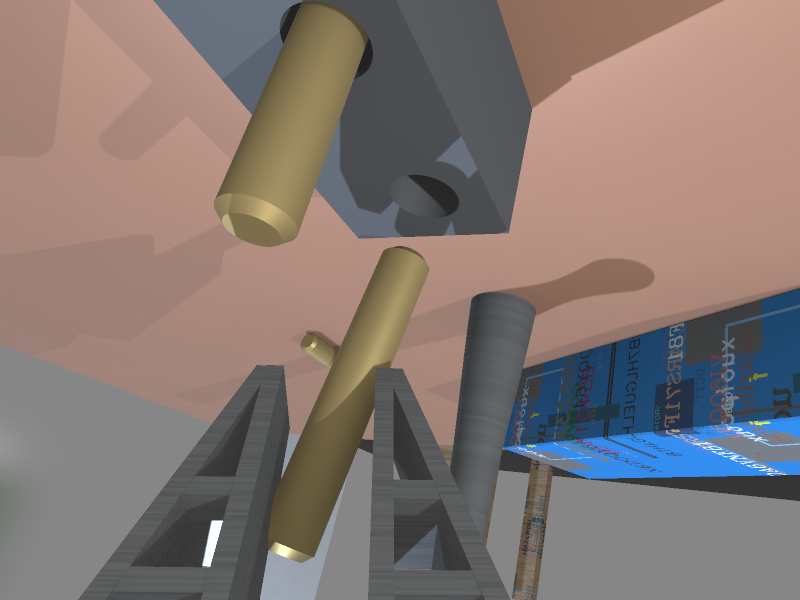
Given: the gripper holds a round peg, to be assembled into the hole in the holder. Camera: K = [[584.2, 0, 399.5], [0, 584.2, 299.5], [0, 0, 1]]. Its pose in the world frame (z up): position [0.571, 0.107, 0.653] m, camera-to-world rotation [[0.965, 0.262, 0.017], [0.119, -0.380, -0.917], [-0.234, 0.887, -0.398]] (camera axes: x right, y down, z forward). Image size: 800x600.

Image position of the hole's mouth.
(423, 197)
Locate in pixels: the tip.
(408, 256)
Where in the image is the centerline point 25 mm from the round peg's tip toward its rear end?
(359, 369)
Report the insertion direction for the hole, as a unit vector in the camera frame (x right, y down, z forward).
[0.23, -0.89, 0.40]
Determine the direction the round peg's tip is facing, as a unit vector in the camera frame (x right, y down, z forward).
[0.35, -0.85, 0.39]
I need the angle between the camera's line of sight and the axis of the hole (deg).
56
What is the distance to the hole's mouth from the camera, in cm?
10.7 cm
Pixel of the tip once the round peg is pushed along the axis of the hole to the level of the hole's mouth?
(414, 234)
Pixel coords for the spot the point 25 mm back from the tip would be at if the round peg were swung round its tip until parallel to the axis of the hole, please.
(376, 375)
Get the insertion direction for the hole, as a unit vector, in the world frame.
[0.00, 0.00, -1.00]
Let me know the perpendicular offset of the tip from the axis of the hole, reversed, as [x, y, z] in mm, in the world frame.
[-0.1, 13.6, 0.0]
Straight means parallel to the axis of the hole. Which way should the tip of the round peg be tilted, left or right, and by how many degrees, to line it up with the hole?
Left, 7 degrees
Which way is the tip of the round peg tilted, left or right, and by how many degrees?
Right, 7 degrees
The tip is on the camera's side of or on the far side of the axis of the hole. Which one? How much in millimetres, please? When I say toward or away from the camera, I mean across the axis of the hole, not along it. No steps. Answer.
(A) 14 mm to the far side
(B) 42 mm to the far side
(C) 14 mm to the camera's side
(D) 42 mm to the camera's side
A
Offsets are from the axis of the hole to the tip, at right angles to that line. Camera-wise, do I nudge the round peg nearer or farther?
nearer
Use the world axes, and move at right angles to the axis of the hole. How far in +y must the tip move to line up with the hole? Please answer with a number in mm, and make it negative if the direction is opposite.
14
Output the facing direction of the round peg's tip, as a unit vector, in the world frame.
[0.13, 0.00, -0.99]
